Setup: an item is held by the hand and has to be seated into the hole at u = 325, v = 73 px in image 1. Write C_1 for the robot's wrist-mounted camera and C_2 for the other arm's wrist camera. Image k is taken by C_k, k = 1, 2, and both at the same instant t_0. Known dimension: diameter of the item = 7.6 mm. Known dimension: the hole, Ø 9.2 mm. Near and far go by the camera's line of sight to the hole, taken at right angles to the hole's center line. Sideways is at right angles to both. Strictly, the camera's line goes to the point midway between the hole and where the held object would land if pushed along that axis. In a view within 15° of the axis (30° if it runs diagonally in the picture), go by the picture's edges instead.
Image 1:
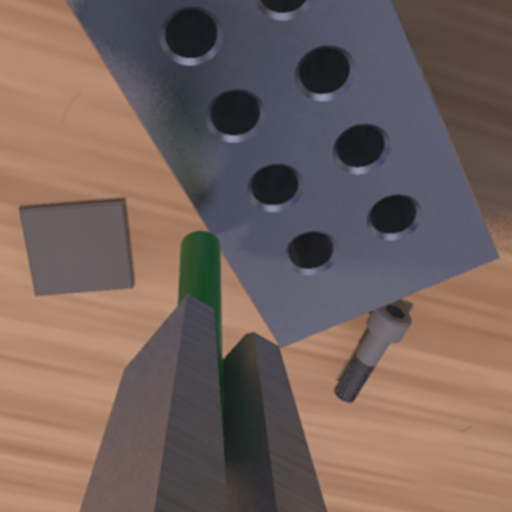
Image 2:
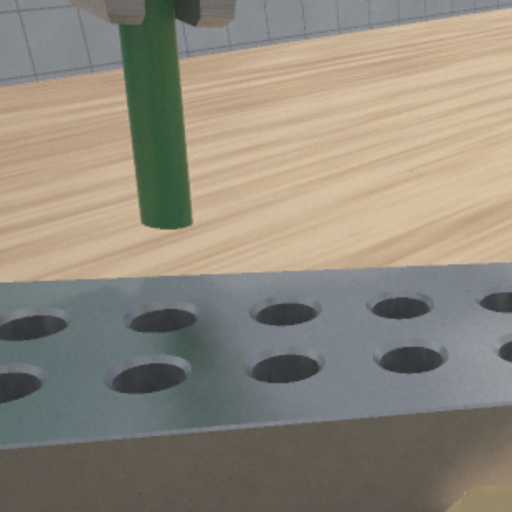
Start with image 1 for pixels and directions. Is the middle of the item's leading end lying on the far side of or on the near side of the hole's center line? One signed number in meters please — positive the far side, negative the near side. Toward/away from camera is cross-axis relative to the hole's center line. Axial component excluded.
+0.0246
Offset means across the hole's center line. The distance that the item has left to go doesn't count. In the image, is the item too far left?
Yes
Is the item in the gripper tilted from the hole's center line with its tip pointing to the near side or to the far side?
Far side
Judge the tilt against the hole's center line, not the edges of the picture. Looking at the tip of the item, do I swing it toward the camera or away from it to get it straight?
Toward
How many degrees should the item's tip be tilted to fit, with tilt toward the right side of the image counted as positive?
-4°
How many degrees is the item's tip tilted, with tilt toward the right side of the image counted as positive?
4°
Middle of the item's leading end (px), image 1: (200, 247)
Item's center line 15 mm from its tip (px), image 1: (199, 294)
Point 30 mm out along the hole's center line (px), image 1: (360, 159)
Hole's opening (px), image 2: (285, 364)
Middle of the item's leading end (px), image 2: (167, 221)
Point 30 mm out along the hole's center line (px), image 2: (254, 156)
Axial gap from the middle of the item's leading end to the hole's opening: 0.0090 m
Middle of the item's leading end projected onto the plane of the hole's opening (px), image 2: (177, 273)
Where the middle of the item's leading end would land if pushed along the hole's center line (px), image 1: (197, 220)
